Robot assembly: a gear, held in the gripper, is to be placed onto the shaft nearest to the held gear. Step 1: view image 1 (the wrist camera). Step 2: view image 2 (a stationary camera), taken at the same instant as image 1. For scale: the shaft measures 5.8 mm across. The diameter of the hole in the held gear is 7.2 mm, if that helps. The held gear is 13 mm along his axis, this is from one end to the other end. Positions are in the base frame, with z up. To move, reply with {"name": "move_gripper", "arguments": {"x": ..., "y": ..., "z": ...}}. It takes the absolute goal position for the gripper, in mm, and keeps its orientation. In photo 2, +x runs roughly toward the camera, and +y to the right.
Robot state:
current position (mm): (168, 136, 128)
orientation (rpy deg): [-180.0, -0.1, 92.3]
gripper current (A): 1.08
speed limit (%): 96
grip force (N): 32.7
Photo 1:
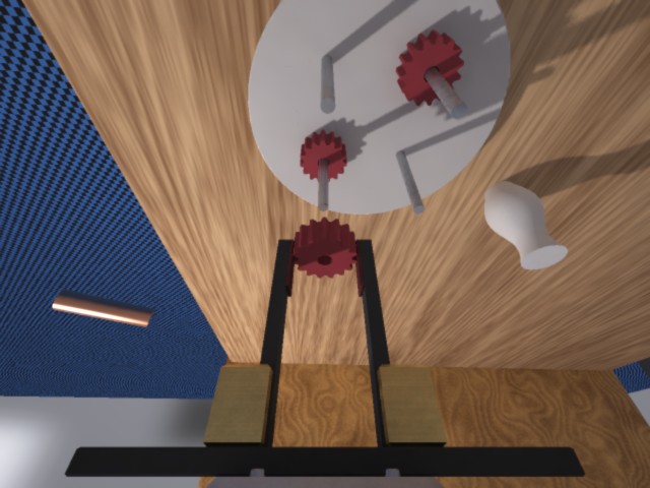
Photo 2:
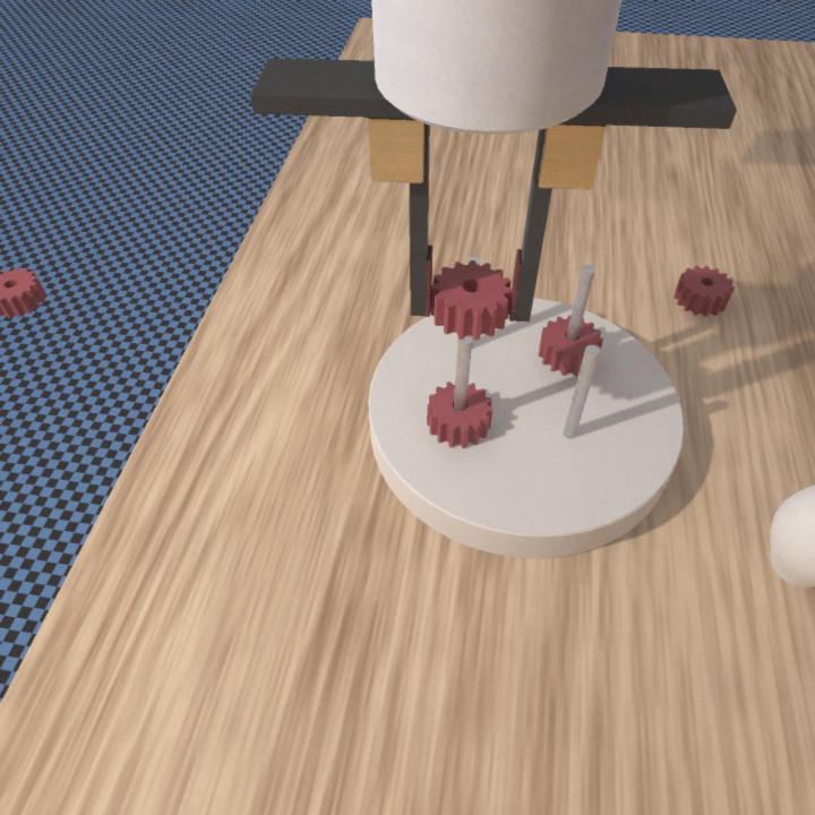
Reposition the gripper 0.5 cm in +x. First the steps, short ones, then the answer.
Now at (168, 136, 128)
Move by (5, 0, 0)
x: 168 + 5 = 173
y: 136 + 0 = 136
z: 128 + 0 = 128
Final answer: {"name": "move_gripper", "arguments": {"x": 173, "y": 136, "z": 128}}

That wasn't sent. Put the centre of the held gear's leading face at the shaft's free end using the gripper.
{"name": "move_gripper", "arguments": {"x": 164, "y": 135, "z": 110}}
